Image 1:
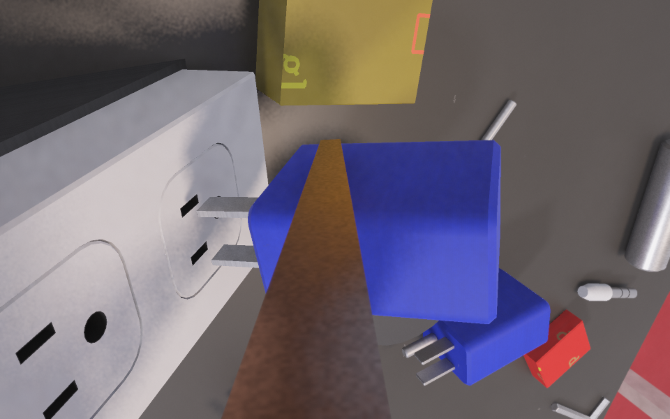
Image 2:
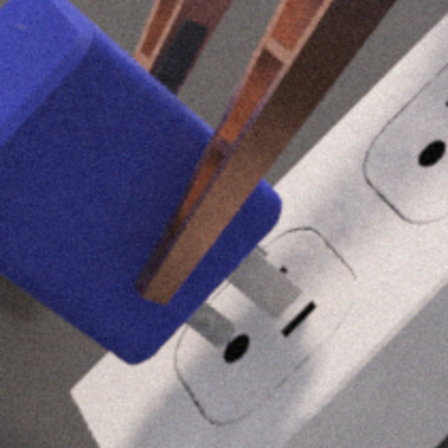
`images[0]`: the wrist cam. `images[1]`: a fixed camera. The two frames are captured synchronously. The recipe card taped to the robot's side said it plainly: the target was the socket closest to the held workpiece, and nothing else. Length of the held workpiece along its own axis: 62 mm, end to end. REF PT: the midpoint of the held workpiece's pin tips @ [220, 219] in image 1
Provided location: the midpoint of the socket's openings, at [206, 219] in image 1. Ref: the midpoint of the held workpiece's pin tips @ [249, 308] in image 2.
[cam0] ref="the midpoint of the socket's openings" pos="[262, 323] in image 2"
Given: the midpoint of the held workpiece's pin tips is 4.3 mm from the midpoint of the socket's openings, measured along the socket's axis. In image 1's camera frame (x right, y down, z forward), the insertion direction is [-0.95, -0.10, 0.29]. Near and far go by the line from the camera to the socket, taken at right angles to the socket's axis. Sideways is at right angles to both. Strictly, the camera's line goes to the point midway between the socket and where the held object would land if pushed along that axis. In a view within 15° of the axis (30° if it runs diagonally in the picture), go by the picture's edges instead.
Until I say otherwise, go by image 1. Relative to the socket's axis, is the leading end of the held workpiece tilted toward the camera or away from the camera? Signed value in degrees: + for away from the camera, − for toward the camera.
2
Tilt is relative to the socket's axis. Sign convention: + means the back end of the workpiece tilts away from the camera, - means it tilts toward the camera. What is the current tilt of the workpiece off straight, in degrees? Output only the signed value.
-2
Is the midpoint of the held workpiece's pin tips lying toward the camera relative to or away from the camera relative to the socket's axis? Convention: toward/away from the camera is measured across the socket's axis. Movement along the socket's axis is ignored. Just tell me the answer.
Toward
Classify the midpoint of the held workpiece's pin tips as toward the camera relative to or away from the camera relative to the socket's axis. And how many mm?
Toward, 1 mm
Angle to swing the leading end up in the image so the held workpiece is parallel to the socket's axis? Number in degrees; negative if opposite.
5
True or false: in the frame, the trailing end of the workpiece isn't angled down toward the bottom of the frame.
True
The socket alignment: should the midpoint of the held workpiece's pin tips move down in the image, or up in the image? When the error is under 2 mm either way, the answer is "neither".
neither
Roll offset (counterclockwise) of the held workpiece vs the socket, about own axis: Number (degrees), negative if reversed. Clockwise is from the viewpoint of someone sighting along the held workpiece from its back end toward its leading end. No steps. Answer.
1
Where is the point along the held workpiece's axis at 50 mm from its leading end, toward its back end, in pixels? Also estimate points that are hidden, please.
[437, 224]
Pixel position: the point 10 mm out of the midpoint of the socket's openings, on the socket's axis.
[244, 223]
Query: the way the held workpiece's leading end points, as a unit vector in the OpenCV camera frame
[-0.95, -0.02, 0.31]
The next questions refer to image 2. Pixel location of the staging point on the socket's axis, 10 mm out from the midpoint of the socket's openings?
[223, 289]
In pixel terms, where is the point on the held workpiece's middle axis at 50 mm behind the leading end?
[36, 137]
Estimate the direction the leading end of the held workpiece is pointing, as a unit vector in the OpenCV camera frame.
[0.56, 0.50, 0.66]
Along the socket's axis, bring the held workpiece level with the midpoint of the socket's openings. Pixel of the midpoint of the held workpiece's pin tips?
[266, 322]
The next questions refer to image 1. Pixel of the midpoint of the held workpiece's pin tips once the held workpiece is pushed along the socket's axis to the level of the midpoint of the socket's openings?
[204, 217]
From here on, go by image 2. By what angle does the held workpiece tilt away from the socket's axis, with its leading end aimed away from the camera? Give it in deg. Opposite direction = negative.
5
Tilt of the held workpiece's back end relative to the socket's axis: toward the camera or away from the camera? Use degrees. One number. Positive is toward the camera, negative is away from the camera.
5
